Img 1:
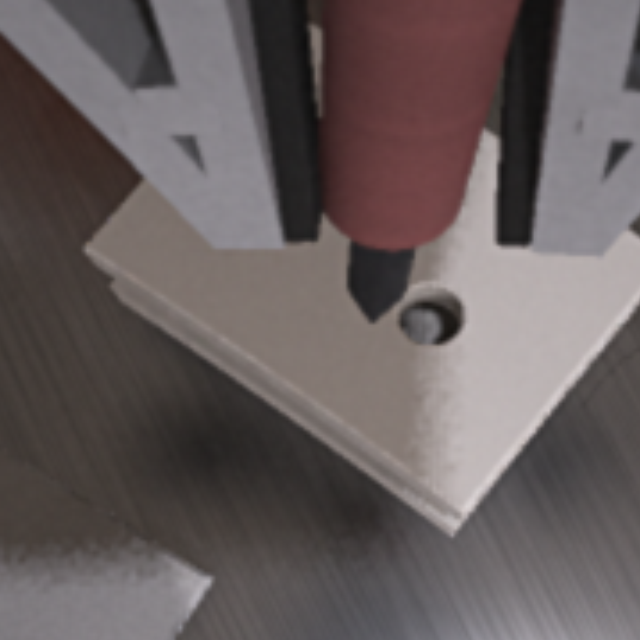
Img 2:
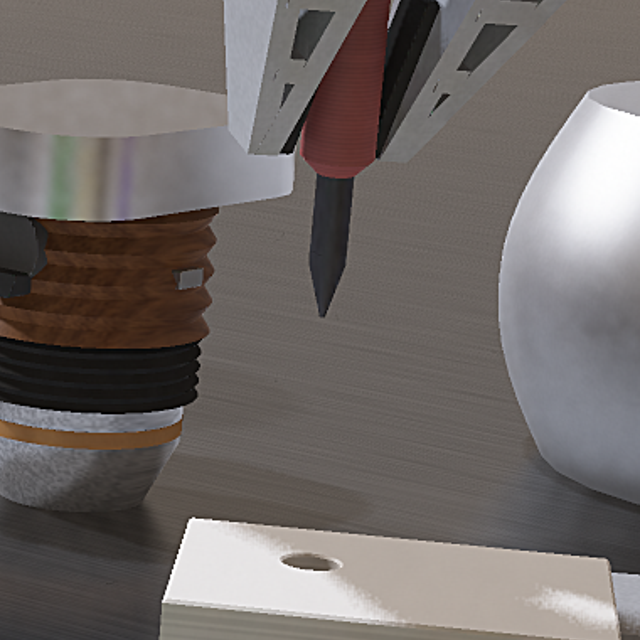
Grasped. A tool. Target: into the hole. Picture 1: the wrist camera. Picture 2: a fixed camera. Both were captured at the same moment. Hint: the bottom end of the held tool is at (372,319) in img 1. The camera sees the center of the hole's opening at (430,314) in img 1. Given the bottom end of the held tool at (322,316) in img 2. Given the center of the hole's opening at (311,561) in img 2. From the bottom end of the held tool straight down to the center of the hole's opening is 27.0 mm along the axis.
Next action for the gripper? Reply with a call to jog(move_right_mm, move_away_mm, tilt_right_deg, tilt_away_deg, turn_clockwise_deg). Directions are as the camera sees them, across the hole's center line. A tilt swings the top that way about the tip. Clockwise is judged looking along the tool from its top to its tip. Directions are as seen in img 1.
jog(5.1, 10.2, -3, -6, 0)
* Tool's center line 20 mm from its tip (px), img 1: (391,187)
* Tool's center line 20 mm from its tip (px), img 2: (337,154)
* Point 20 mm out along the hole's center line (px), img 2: (325,395)
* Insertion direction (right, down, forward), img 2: [-0.06, 0.98, 0.20]
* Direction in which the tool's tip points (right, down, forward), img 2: [-0.06, 0.95, 0.32]
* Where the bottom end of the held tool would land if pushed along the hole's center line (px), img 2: (303,536)
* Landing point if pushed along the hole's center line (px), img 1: (374,403)
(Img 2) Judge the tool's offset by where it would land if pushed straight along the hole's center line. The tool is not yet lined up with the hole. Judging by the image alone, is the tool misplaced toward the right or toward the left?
Toward the left
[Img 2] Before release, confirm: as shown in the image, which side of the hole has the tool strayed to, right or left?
Left
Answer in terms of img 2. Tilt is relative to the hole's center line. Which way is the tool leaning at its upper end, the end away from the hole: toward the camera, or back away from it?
Toward the camera
